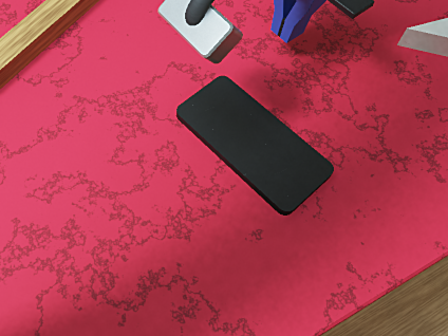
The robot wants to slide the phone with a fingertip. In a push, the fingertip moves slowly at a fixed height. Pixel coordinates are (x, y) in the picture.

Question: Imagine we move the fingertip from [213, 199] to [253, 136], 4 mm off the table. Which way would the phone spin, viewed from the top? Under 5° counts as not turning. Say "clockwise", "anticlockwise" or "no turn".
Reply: no turn

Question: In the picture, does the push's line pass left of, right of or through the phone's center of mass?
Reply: Through it
